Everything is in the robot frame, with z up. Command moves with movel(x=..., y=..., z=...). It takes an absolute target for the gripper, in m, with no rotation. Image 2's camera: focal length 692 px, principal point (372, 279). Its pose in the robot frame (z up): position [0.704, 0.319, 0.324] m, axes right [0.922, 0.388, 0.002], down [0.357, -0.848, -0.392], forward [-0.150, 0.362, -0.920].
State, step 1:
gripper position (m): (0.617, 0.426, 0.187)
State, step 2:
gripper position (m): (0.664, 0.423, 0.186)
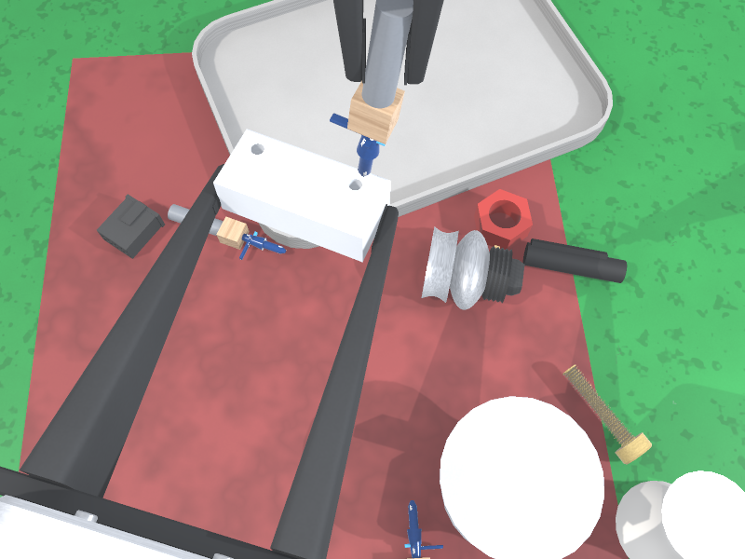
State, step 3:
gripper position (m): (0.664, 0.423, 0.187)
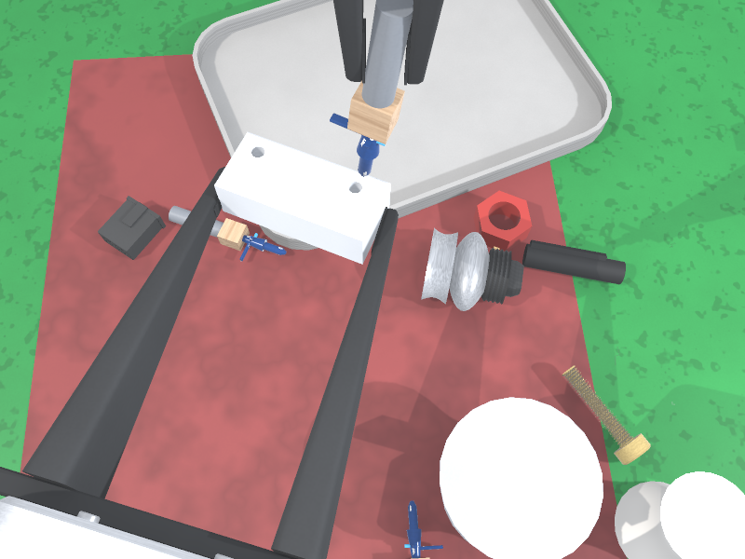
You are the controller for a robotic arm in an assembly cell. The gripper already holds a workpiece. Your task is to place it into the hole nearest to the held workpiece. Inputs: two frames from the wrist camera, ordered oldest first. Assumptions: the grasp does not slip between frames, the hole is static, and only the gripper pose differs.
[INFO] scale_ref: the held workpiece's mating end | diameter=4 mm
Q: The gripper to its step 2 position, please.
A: movel(x=0.664, y=0.423, z=0.186)
